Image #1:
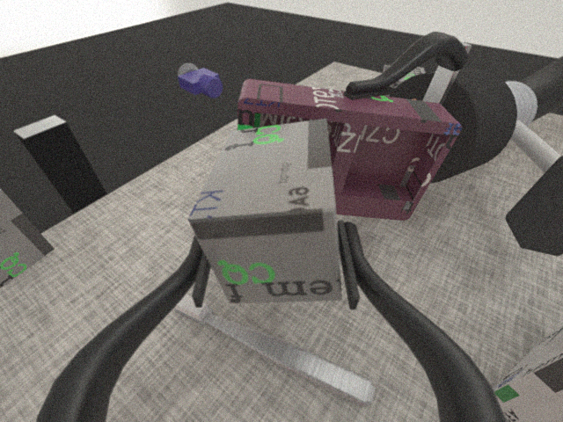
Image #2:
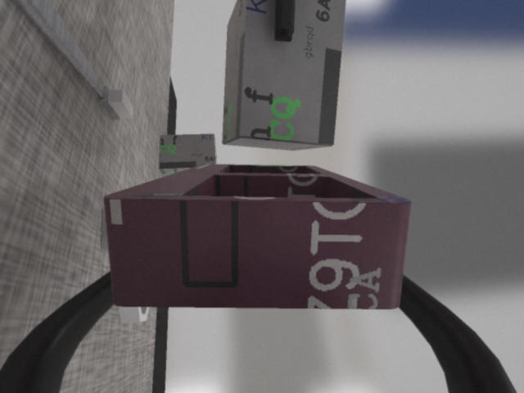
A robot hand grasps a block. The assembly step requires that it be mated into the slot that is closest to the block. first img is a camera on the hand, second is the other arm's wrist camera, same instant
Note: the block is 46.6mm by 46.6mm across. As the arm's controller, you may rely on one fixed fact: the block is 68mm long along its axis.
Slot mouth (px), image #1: (293, 157)
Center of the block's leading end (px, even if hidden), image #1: (285, 166)
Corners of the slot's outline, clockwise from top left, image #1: (253, 112), (345, 122), (324, 193), (249, 185)
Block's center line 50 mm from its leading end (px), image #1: (277, 231)
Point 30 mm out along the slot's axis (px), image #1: (294, 190)
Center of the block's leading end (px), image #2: (272, 145)
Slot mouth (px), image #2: (268, 168)
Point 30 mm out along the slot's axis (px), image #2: (270, 109)
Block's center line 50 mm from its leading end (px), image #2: (278, 48)
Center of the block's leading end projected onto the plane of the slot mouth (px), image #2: (271, 168)
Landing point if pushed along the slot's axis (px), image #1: (285, 153)

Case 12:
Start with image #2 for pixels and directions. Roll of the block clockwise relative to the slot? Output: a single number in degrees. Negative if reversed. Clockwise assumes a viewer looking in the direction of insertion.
-17

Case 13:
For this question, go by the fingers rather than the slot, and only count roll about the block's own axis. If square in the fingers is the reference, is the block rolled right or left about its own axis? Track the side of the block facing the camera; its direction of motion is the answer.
Right

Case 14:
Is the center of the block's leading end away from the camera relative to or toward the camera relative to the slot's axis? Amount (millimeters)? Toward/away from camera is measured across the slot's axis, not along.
Away, 5 mm

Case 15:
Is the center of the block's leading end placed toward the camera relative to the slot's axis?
No

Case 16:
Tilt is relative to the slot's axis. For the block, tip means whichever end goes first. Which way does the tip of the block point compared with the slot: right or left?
Left

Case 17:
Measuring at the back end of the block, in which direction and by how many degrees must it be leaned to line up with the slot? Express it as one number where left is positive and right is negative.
+2°

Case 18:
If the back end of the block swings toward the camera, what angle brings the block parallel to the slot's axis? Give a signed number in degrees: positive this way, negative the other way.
5

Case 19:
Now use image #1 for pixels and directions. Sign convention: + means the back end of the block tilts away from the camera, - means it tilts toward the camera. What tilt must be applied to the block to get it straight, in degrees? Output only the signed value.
+3

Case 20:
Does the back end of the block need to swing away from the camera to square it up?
Yes
